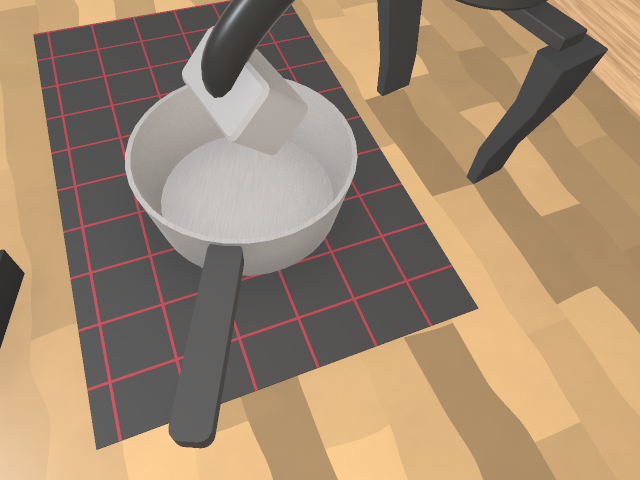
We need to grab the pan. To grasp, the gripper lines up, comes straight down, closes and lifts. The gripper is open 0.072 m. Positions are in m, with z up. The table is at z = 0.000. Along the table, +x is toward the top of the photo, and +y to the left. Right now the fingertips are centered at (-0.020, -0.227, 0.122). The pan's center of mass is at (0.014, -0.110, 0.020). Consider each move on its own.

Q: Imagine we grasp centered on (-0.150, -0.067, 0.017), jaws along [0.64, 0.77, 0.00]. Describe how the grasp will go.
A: A finger hits the pan on the way in.

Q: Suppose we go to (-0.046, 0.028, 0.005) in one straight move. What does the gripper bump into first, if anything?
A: The pan

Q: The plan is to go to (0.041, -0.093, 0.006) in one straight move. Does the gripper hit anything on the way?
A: Yes.
